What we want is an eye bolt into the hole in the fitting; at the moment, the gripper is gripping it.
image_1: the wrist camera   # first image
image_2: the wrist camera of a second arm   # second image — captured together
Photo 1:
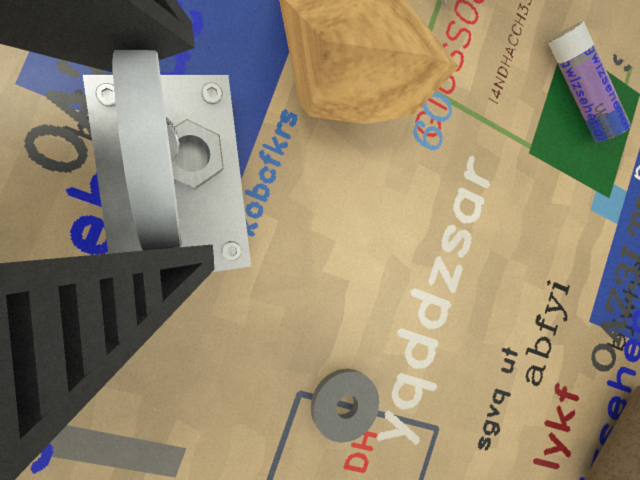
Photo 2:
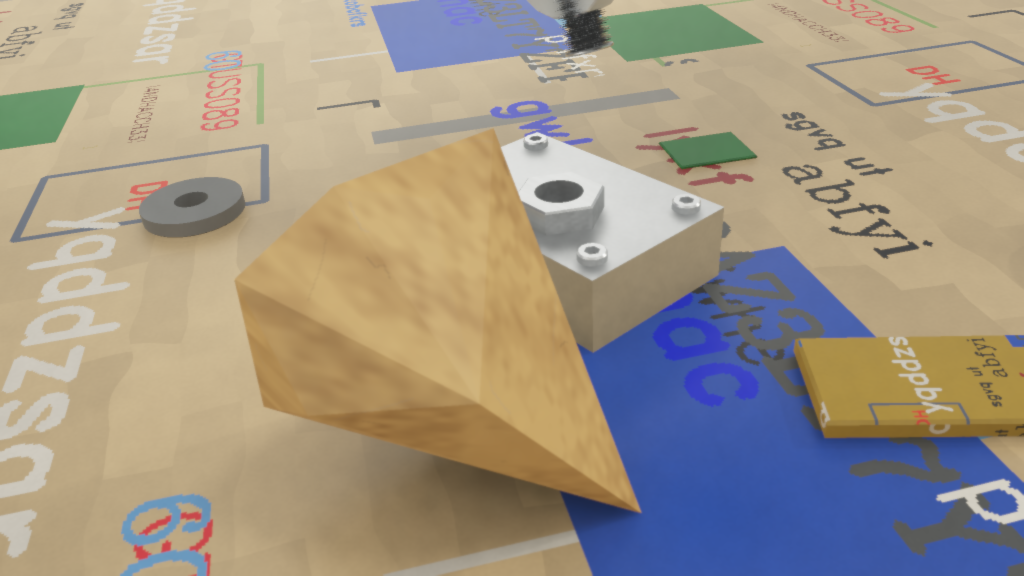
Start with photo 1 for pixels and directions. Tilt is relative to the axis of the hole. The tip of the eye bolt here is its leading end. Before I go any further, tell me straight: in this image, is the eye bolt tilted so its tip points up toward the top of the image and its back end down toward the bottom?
Yes

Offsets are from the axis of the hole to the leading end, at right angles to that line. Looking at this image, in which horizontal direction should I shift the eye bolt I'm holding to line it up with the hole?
To the right.

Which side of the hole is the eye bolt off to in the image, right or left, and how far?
Left, 9.2 mm

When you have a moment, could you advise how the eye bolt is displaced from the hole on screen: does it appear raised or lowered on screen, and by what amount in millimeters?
Lowered, 0.9 mm

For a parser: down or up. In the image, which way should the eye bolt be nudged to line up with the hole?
up
